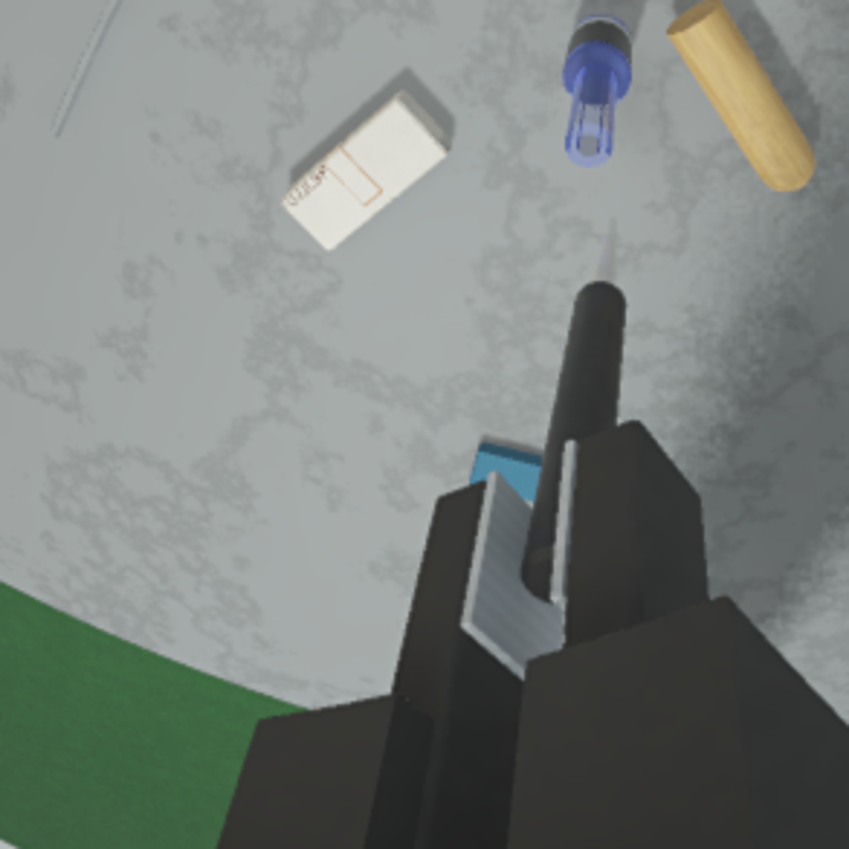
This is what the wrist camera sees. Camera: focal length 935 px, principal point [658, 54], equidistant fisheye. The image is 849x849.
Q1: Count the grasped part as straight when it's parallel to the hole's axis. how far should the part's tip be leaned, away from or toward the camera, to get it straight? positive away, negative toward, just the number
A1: -8°

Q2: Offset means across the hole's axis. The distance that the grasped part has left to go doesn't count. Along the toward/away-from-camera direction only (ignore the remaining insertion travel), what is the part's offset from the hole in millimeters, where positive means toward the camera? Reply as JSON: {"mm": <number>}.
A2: {"mm": -10}

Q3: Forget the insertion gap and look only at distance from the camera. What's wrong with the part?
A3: Too far from the camera.

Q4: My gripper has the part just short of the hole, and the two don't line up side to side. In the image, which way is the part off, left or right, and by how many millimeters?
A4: Right, 7 mm

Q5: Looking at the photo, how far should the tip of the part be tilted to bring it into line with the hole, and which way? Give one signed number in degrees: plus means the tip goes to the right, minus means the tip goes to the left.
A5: -2°
